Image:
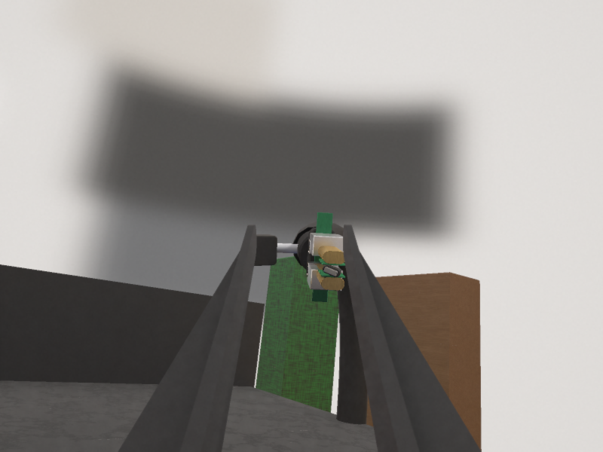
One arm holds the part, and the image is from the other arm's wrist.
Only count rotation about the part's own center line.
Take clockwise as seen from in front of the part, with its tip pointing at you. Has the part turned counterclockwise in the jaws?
No
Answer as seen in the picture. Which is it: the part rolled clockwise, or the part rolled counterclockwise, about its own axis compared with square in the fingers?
Clockwise
